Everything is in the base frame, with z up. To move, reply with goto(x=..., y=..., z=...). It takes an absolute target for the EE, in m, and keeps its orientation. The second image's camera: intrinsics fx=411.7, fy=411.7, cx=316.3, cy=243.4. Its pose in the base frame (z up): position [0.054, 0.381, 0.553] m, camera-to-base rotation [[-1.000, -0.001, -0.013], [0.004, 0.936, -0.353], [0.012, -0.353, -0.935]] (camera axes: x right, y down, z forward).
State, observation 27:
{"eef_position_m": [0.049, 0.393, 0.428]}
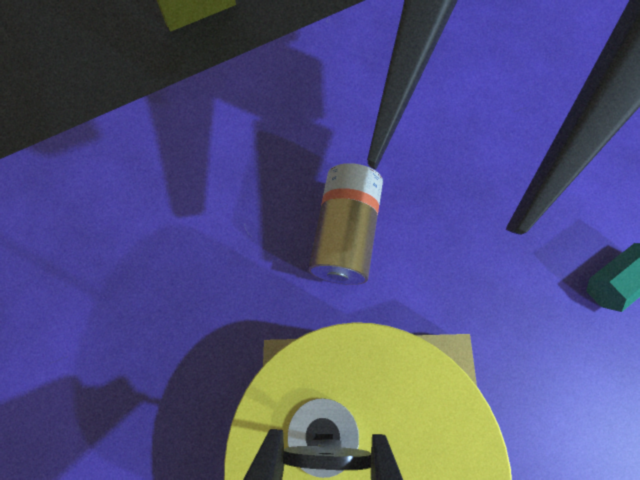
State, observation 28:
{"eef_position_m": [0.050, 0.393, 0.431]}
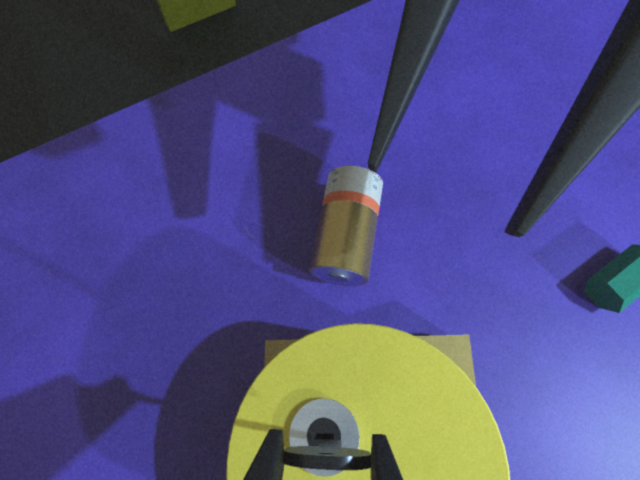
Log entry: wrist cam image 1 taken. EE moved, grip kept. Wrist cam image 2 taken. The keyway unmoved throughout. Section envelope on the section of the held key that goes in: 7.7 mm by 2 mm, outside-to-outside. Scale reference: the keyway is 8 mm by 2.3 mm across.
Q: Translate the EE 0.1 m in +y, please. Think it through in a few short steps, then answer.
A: Now at [0.050, 0.393, 0.431]
Move by [0.000, 0.100, 0.000]
x: 0.050 + 0.000 = 0.050
y: 0.393 + 0.100 = 0.493
z: 0.431 + 0.000 = 0.431
So: goto(x=0.050, y=0.493, z=0.431)

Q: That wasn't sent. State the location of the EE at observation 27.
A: [0.049, 0.393, 0.428]

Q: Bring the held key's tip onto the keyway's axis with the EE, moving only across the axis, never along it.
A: goto(x=0.054, y=0.392, z=0.430)
